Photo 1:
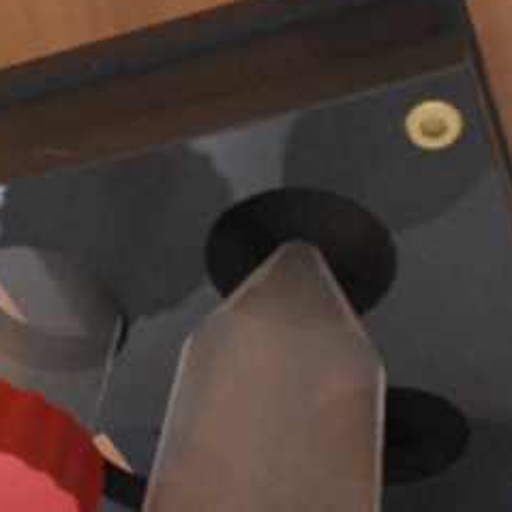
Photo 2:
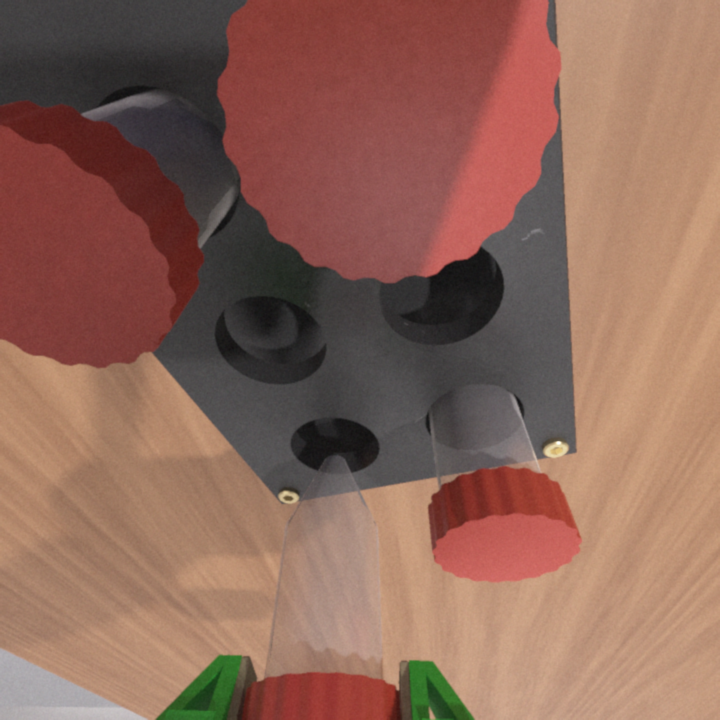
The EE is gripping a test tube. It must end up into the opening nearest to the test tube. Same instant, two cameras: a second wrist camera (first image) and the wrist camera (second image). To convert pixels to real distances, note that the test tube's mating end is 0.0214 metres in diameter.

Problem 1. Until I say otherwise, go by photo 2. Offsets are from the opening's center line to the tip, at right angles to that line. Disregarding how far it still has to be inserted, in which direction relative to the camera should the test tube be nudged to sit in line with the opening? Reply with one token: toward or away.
toward
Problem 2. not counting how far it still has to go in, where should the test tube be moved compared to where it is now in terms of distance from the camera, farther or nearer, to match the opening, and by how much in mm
nearer, 2.8 mm
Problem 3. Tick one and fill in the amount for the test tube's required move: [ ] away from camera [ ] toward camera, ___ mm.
Toward camera, 2.8 mm
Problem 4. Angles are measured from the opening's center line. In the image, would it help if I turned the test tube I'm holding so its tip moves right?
Yes
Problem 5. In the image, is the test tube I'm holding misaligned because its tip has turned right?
No
